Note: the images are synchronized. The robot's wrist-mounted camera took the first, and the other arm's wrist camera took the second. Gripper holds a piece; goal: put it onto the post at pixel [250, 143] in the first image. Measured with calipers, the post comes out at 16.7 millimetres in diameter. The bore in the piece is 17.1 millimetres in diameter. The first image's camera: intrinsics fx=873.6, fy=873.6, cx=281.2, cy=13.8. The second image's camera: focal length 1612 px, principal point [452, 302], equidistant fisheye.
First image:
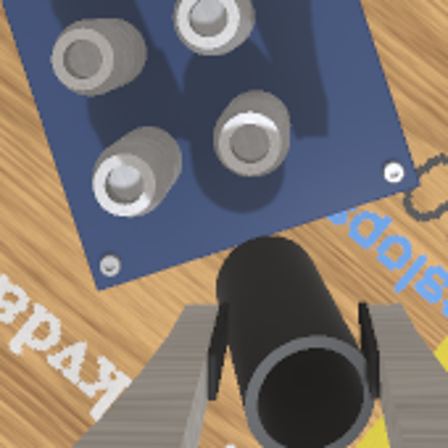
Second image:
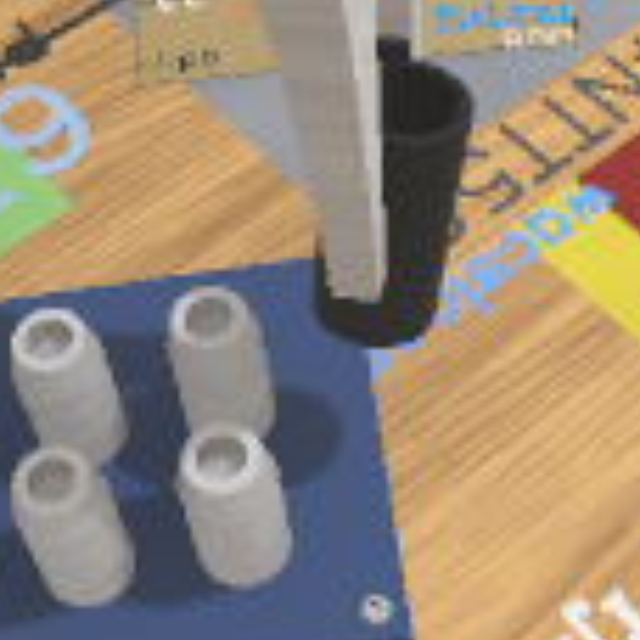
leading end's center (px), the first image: [266, 284]
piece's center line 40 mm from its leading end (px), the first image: [307, 391]
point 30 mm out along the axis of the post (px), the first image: [241, 169]
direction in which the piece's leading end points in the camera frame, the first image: [-0.18, -0.12, 0.98]
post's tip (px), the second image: [208, 317]
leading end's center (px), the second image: [373, 303]
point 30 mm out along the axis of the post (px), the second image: [183, 204]
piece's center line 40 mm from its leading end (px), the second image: [402, 111]
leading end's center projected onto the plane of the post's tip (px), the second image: [375, 320]
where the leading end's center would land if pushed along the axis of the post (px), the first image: [267, 277]

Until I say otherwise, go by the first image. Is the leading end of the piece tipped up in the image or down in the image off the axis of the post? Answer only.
up

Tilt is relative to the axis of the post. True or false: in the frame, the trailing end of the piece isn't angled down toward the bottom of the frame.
False

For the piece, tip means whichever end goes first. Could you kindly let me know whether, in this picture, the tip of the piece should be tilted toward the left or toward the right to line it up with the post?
The tip should be tilted toward the right.

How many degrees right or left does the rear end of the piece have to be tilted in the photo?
11.2° left.

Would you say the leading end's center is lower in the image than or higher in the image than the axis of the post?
lower

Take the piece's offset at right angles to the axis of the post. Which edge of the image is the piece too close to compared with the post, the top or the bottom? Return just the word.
bottom

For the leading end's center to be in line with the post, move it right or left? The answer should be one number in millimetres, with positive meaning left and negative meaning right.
3.6

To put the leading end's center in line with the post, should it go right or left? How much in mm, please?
left, 3.6 mm

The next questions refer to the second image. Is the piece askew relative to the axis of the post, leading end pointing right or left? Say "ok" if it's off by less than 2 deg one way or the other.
left

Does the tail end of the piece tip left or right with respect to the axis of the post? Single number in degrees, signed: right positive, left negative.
10.4
